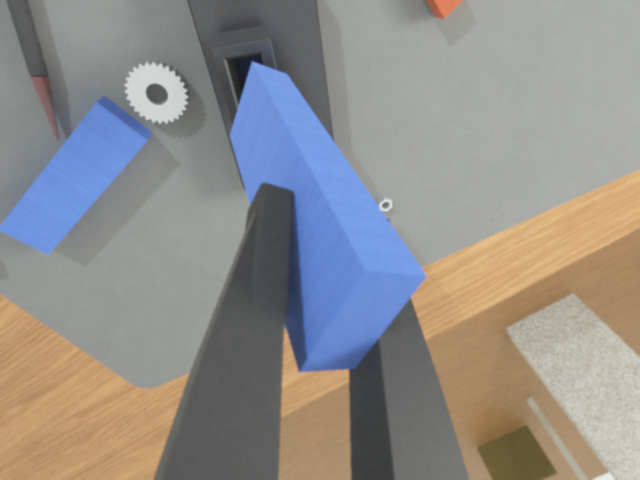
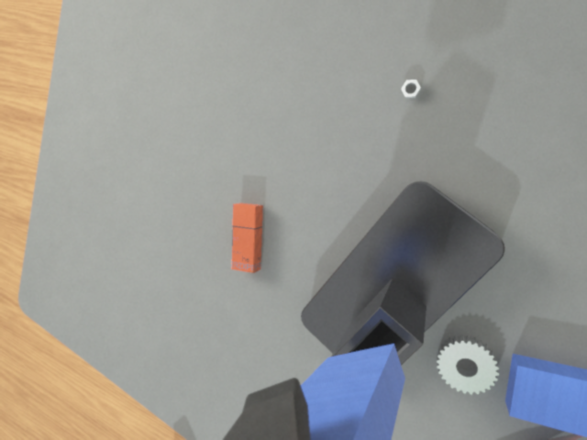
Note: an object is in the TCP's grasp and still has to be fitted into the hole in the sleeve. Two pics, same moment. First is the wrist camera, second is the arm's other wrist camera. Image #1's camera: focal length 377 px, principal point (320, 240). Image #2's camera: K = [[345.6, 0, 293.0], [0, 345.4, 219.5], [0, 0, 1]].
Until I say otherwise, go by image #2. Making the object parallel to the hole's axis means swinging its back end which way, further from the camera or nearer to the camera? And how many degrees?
10° further

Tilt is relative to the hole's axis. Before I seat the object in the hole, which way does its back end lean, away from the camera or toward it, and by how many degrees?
Toward the camera, by 10 degrees.

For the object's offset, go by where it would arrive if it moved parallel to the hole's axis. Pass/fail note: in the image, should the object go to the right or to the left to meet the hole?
To the right

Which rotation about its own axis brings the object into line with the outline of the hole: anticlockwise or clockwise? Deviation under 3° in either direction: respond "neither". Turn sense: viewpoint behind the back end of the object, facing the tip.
Anticlockwise

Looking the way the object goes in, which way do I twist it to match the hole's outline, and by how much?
Counterclockwise, 31°

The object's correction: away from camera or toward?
Away from the camera.

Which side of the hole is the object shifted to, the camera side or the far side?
The camera side, 1 mm.
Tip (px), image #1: (257, 105)
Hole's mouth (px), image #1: (253, 95)
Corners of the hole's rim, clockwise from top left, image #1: (226, 60), (261, 54), (276, 126), (245, 133)
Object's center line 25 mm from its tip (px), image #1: (270, 133)
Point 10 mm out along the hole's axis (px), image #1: (253, 101)
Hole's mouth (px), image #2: (372, 353)
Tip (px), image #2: (364, 367)
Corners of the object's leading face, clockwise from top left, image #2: (327, 357), (394, 343), (405, 378), (337, 390)
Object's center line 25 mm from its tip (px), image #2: (352, 388)
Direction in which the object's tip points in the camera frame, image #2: [0.38, 0.07, 0.92]
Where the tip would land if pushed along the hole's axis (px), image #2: (371, 351)
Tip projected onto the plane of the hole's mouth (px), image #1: (256, 95)

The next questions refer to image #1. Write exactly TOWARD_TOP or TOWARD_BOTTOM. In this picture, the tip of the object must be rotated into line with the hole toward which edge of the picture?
TOWARD_BOTTOM

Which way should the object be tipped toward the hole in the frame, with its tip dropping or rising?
dropping
